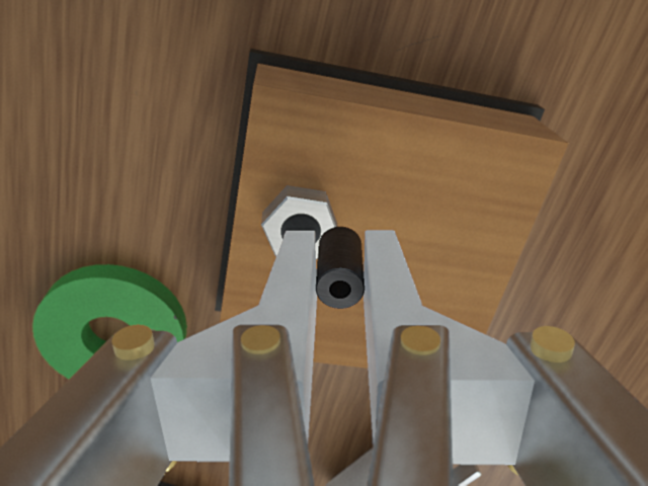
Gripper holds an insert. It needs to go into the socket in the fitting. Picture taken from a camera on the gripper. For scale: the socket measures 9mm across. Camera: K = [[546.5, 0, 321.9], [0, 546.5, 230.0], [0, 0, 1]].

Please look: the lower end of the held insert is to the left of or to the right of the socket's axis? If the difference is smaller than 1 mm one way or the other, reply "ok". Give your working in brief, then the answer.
Tip at (340, 245), socket at (300, 231)
Gap along the axis ≈ 14.0 mm
Pushed straight in, it lands at (334, 212)
Its miss has a component of 35.3 px to the right
Scale that way ≈ 4.59 px/mm
Offset = 35.3 / 4.59 = 7.7 mm
=> Right
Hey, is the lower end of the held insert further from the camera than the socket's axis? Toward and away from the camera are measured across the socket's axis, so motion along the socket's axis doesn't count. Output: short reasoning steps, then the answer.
Tip at (340, 245), socket at (300, 231)
Gap along the axis ≈ 14.0 mm
Pushed straight in, it lands at (334, 212)
Its miss has a component of 14.9 px nearer to the camera
Scale that way ≈ 4.05 px/mm
Offset = 14.9 / 4.05 = 3.7 mm
=> No
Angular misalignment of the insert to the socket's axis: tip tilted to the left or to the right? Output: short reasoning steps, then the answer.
Tip at (340, 245)
10 mm back along its center line: (340, 273)
If it were straight, that would be at (344, 273)
The difference has a component of 4.8 px to the left
At about 5.62 px/mm, that's 4.8 / 5.62 = 0.9 mm
Its rear end leans asin(0.9 / 10) = 5° that way, so its tip points to the right
=> Right
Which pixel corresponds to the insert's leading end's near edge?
(338, 226)
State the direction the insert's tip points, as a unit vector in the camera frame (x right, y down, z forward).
[0.03, -0.48, 0.87]
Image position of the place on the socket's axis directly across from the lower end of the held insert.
(302, 265)
